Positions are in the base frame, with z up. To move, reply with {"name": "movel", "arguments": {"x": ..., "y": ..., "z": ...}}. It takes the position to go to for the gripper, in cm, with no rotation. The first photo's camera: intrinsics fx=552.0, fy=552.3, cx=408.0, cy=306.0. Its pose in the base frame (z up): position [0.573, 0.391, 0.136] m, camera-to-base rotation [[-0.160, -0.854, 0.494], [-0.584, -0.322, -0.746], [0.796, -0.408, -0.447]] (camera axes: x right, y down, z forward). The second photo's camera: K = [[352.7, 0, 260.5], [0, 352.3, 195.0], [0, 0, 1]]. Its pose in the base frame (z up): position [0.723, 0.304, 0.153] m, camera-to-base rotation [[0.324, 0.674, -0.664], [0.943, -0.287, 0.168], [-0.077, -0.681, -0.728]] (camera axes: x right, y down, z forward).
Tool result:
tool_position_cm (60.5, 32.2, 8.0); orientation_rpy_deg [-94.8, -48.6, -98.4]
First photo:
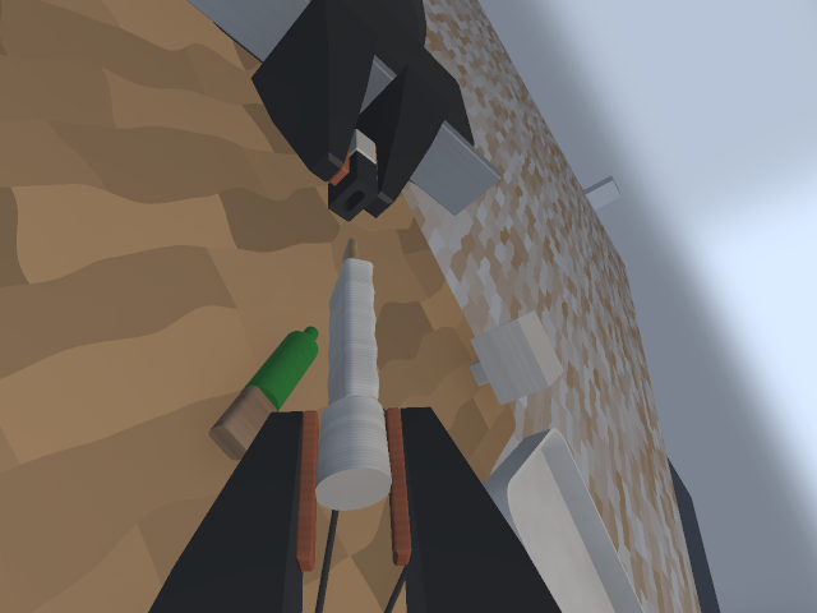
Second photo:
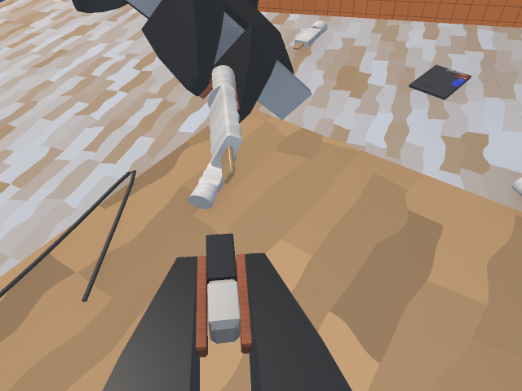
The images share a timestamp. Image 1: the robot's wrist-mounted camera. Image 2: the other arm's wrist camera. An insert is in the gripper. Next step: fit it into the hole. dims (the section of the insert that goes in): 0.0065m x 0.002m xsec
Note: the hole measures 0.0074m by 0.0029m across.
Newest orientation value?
[-94.8, -48.6, -98.4]

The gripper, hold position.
{"name": "movel", "arguments": {"x": 60.5, "y": 32.2, "z": 8.0}}
